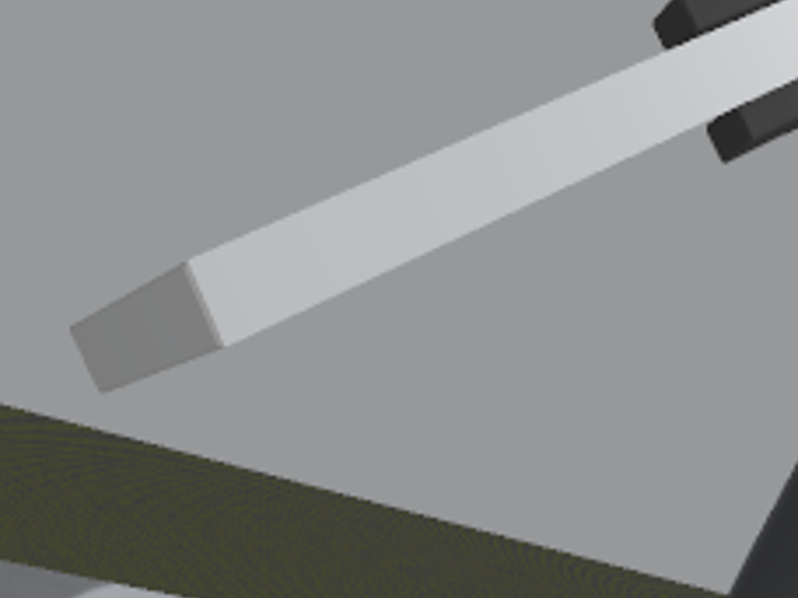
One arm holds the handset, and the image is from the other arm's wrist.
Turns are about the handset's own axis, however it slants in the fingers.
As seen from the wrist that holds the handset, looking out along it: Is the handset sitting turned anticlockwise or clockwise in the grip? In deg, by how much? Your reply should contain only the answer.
Anticlockwise, 15.2 degrees
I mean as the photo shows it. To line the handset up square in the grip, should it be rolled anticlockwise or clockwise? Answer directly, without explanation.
Anticlockwise
